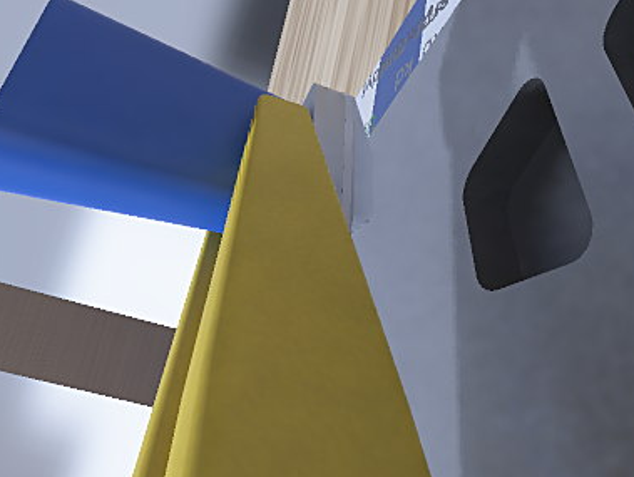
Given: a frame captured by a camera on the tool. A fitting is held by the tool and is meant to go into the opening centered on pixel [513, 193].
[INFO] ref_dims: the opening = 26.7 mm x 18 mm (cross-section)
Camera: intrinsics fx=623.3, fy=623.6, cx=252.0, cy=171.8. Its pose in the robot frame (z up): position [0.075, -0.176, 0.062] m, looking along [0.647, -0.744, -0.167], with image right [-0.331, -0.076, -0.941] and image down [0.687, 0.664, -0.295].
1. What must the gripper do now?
Roll the fitting 4° anticlockwise, as seen from its tail end. Shift the fitting 6.4 mm toward the top of the picture and 16.8 mm toward the viewer. Then push it straight in.

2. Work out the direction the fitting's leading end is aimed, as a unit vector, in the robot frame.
[0.02, -0.01, -1.00]

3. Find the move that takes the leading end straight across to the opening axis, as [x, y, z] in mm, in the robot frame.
[-15.4, 9.3, 0.0]

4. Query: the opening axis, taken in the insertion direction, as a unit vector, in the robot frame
[0.00, 0.00, -1.00]

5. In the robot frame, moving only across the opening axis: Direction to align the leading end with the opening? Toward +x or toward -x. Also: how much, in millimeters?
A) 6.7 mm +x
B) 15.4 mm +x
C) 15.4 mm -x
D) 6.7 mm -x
C

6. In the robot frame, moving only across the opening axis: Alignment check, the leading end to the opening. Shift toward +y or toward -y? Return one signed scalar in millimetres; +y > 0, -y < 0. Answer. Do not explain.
9.3

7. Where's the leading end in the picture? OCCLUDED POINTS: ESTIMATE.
[359, 196]

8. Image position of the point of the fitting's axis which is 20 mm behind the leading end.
[225, 152]

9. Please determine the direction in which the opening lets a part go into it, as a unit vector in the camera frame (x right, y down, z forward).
[0.94, 0.30, 0.17]

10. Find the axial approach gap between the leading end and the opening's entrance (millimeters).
11.7

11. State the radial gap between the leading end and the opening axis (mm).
18.0
